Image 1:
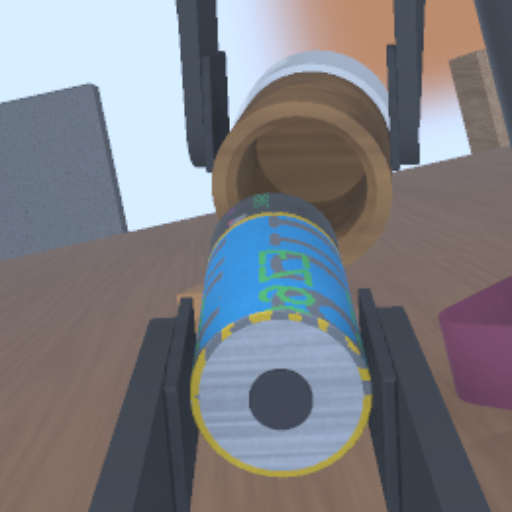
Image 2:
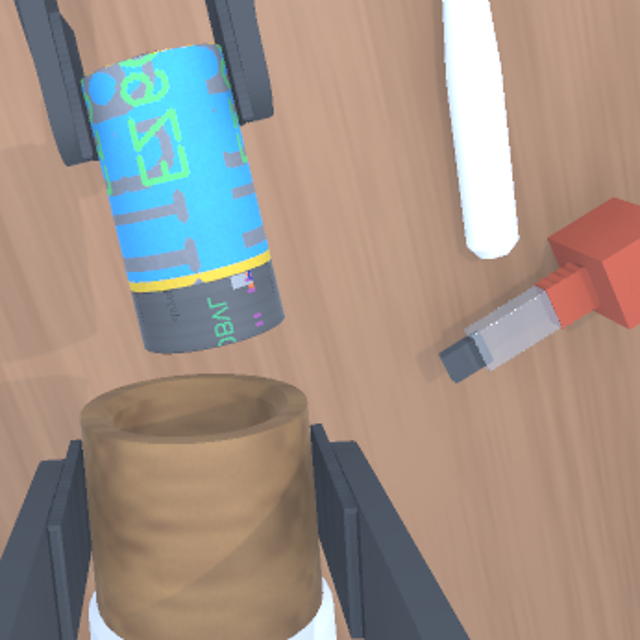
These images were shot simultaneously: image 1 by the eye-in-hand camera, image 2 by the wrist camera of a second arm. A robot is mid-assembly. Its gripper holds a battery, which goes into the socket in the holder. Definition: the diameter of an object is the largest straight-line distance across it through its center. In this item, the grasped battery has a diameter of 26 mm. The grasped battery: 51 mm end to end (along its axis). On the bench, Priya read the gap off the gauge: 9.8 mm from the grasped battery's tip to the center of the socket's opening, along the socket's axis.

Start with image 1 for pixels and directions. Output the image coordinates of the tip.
(273, 253)
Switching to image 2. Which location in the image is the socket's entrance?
(192, 403)
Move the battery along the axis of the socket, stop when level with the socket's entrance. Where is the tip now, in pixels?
(218, 385)
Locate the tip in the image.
(214, 332)
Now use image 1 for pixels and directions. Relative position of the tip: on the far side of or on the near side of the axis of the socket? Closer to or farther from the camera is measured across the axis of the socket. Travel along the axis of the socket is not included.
Far side
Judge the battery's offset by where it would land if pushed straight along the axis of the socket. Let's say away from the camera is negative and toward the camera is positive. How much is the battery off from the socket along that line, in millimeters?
-11.1 mm
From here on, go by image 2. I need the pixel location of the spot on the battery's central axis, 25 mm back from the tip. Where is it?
(182, 198)
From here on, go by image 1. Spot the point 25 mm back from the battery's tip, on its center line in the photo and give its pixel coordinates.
(276, 312)
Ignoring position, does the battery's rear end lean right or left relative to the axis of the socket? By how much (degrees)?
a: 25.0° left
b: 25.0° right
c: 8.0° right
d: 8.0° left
c
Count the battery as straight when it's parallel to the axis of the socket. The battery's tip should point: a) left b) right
b
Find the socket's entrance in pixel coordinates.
(300, 189)
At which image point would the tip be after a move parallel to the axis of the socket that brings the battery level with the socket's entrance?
(279, 234)
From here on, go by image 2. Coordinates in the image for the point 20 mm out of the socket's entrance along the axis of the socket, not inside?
(182, 286)
